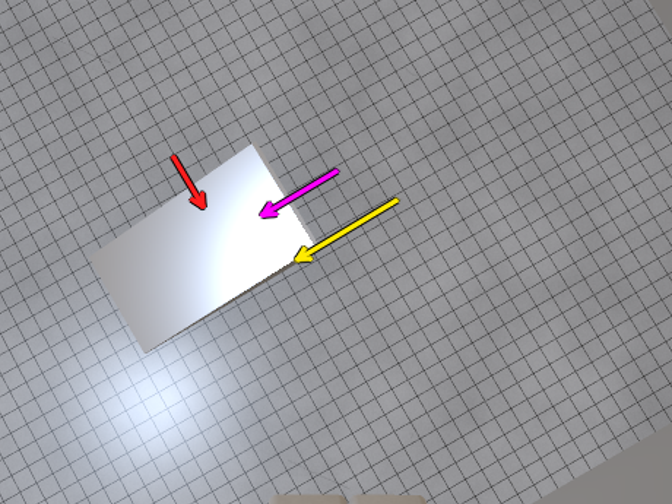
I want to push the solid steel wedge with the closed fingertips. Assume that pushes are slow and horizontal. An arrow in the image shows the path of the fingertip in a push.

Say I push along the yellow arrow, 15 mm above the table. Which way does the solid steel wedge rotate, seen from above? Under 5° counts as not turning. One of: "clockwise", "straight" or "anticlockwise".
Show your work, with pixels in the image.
The push goes from (396, 200) to (297, 259).
In the image, it goes mostly left.
The center of mass is at (223, 238).
The push's line passes below the center of mass.
Pushing left, below the center of mass, turns it clockwise.
Answer: clockwise
